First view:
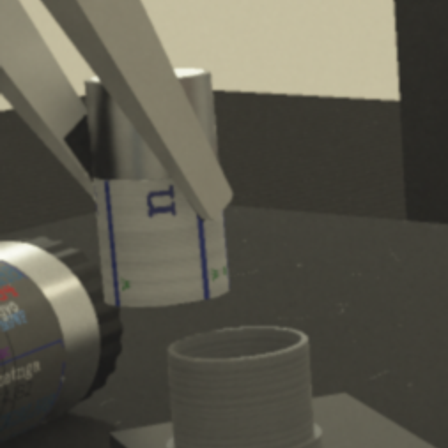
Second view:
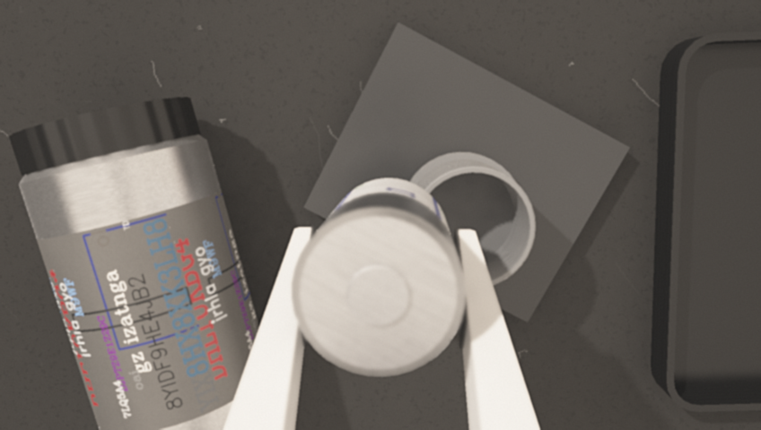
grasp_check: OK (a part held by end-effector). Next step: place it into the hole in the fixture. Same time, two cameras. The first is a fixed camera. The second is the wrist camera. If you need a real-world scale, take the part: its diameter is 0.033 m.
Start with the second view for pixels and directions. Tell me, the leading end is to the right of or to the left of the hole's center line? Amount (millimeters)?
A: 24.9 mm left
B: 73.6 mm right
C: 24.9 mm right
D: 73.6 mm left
A

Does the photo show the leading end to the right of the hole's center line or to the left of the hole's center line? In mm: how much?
Left, 24.9 mm

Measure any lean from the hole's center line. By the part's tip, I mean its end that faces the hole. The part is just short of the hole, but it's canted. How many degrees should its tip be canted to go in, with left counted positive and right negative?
+2.2°

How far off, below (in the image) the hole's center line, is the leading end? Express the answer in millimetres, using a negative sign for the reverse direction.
0.3

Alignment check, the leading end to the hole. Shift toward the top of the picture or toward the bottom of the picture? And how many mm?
Up, 0.3 mm

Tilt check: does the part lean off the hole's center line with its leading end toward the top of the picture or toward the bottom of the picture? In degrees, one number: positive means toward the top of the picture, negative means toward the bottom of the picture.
-1.0

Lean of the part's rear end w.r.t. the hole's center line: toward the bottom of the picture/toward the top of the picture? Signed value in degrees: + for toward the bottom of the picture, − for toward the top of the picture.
-1.0
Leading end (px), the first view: (167, 295)
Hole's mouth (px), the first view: (237, 343)
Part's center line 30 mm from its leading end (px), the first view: (158, 187)
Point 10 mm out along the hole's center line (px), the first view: (235, 306)
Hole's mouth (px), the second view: (473, 228)
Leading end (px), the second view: (389, 236)
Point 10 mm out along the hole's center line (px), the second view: (477, 235)
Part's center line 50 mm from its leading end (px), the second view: (380, 280)
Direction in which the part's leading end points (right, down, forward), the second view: [0.05, -0.14, 0.99]
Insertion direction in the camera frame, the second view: [0.01, -0.16, 0.99]
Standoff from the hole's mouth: 10.8 mm
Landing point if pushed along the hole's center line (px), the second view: (388, 229)
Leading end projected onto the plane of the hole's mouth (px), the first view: (170, 333)
